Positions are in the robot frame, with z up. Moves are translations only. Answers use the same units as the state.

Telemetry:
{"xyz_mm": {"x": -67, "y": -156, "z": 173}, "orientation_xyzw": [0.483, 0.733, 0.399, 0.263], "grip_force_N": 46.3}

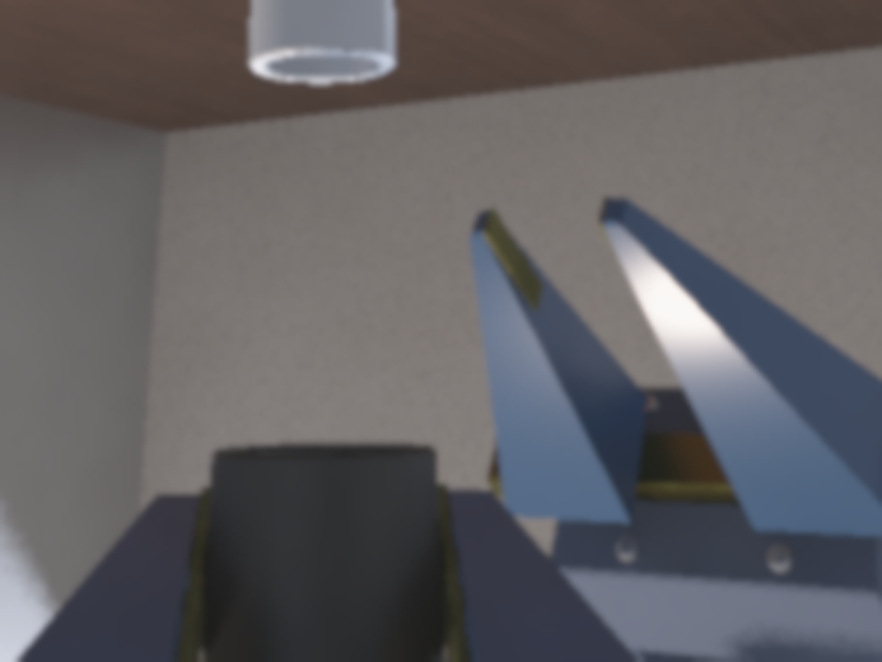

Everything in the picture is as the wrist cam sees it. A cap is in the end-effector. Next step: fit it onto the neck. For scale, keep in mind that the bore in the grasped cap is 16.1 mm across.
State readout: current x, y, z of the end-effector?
{"x": -67, "y": -156, "z": 173}
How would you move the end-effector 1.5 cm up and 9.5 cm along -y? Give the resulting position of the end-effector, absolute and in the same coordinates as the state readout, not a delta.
{"x": -67, "y": -251, "z": 188}
